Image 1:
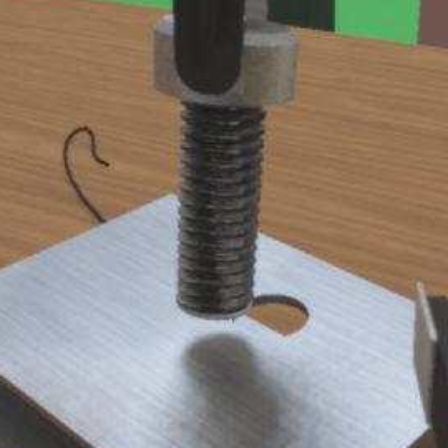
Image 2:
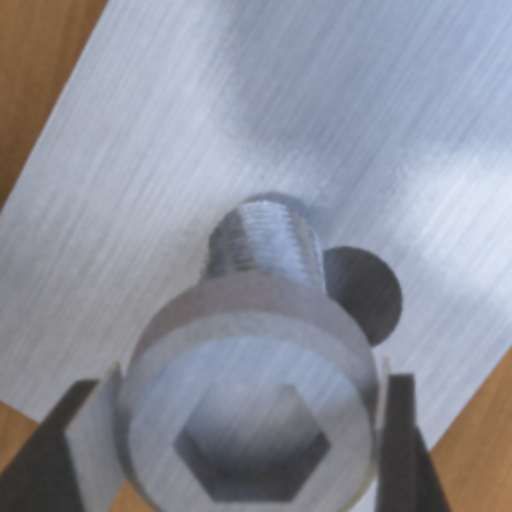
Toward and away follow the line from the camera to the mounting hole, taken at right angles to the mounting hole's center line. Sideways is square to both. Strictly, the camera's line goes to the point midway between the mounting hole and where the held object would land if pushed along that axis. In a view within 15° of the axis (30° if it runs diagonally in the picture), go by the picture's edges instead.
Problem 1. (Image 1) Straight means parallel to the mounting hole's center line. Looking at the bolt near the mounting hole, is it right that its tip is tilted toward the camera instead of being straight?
Yes

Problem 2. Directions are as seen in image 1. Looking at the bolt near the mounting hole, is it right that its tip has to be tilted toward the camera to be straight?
No

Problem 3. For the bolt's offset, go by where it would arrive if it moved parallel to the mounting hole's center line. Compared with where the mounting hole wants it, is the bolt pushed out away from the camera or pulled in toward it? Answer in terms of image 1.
Pulled in

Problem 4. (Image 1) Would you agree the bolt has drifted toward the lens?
Yes

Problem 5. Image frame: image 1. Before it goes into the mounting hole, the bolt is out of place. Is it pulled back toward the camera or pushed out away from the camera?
Pulled back

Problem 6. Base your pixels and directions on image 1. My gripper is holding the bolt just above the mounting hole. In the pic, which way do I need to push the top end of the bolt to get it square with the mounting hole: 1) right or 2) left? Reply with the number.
2

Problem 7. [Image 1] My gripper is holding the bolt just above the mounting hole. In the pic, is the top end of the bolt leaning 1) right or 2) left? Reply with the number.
1

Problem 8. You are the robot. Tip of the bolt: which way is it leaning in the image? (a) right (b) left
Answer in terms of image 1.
b

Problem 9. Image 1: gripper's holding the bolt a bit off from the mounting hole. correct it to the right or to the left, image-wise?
to the right

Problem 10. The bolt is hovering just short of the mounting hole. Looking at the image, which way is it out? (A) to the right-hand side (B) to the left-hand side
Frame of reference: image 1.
B

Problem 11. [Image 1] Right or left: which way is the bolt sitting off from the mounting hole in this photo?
left
